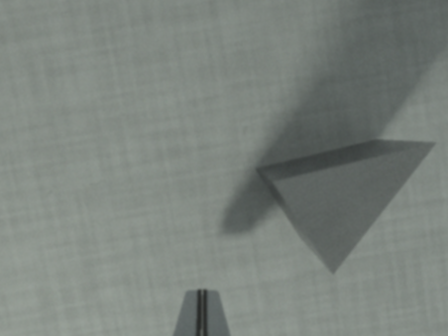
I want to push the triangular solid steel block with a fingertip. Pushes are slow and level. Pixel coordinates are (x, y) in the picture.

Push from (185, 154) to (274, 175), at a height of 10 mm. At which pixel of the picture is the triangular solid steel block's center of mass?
(326, 190)

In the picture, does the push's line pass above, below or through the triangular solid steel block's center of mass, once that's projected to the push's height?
Through it

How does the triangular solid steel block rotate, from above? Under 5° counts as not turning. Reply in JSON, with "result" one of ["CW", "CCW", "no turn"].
{"result": "no turn"}
